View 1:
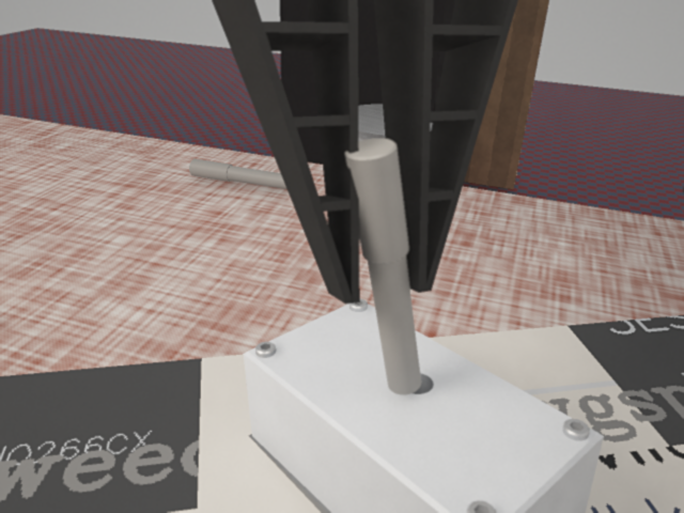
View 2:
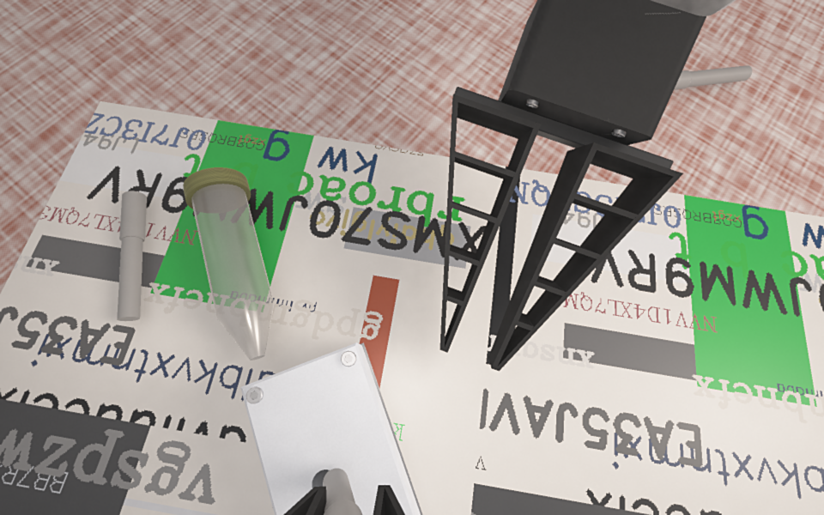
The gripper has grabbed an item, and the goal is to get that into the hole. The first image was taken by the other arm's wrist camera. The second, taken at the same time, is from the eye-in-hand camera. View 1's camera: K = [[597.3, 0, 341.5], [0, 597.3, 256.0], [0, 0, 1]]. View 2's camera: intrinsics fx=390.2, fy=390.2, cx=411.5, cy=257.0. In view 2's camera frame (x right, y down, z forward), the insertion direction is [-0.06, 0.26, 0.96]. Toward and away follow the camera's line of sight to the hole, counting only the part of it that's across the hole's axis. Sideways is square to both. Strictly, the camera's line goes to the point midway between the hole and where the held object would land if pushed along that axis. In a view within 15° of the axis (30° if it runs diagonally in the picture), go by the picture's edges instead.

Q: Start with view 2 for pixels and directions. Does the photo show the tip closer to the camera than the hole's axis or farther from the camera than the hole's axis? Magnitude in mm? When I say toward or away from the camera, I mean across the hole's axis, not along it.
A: Closer, 3 mm
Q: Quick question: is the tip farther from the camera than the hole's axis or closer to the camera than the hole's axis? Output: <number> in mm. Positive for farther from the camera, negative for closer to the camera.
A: -3
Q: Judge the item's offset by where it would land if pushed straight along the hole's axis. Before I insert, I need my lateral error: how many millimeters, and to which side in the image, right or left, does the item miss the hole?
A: 4 mm, right
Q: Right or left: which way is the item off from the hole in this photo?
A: It's off to the right.
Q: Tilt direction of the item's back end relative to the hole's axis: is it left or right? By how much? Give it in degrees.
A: Right, 8°
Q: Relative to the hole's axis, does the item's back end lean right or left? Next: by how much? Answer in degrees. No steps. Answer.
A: Right, 8°
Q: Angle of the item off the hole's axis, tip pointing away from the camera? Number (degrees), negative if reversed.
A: 6
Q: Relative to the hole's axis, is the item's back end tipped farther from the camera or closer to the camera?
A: Closer
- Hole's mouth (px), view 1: (416,383)
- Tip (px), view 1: (404,382)
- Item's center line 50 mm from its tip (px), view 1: (384,242)
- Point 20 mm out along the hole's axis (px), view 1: (419,328)
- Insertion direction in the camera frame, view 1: [0.01, 0.89, 0.45]
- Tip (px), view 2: (335,482)
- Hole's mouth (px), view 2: (324,483)
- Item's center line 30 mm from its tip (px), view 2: (339,505)
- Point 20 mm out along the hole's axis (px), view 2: (316,500)
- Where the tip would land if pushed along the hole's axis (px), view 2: (336,480)
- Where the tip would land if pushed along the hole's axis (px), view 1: (404,388)
